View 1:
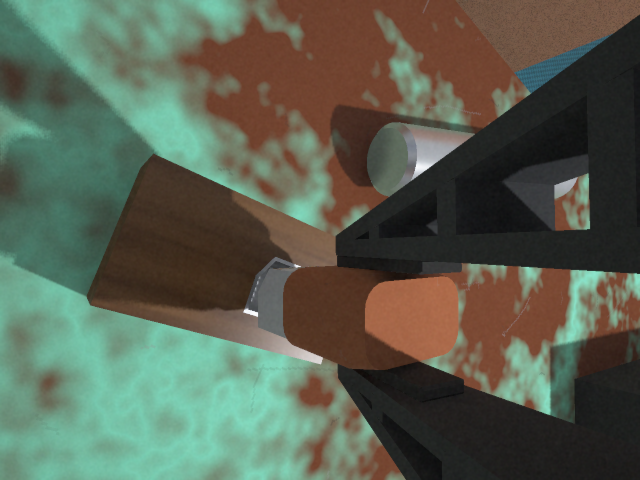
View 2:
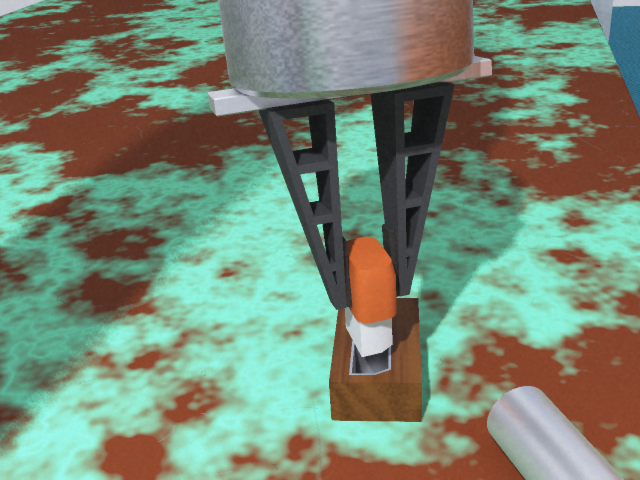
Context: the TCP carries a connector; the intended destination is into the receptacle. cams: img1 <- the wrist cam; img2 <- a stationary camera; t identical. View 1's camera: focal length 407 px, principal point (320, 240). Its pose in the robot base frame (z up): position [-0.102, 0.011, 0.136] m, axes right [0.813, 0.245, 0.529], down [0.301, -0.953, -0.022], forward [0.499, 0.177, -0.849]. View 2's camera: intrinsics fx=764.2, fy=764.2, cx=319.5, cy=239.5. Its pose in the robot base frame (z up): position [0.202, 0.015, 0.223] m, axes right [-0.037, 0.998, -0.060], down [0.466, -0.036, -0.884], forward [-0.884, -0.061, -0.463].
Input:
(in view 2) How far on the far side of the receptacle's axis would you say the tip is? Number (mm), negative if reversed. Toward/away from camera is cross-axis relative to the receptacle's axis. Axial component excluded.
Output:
+3
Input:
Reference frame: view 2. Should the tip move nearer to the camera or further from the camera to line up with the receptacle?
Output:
Nearer
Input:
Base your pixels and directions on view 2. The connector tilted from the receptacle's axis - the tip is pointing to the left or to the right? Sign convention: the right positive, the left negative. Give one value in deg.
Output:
0
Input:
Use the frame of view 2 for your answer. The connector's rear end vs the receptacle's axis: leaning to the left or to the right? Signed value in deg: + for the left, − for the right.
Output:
0
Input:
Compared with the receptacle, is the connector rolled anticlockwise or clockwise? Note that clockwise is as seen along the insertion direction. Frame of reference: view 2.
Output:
Anticlockwise
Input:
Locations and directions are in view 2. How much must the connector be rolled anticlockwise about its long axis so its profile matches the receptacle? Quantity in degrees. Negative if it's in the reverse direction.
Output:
-21
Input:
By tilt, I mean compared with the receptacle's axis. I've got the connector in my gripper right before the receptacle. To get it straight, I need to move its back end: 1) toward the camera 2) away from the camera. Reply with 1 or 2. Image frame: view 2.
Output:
2
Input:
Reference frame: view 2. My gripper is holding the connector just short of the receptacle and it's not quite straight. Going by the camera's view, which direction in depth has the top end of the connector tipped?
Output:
Toward the camera
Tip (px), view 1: (294, 294)
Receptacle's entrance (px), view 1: (290, 294)
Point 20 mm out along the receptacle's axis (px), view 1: (331, 302)
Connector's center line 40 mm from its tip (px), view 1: (413, 319)
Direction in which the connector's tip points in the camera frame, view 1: [-0.57, 0.00, 0.82]
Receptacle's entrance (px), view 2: (370, 357)
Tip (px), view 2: (370, 338)
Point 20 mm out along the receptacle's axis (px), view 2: (369, 315)
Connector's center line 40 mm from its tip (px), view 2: (366, 253)
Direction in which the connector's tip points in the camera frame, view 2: [0.07, 0.86, 0.50]
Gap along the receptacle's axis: 7 mm
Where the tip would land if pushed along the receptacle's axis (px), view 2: (370, 353)
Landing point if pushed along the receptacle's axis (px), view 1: (281, 292)
